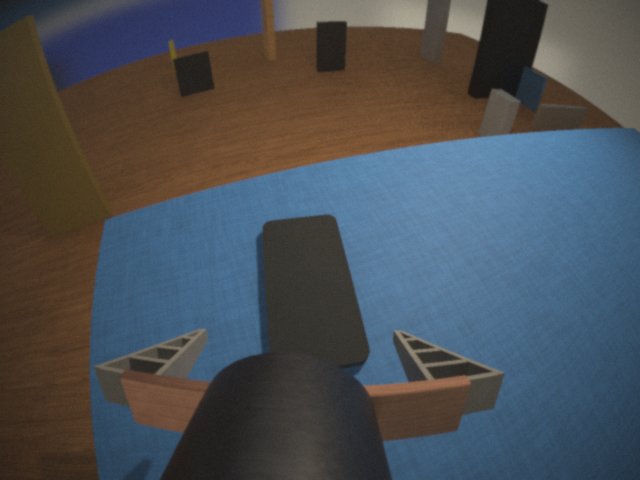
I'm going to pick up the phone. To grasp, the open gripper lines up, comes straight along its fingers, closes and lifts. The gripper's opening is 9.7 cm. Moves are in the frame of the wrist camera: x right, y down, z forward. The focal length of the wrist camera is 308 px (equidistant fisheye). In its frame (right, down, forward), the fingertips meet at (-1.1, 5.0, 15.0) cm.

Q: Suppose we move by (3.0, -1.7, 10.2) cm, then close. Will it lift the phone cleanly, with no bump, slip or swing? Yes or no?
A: No
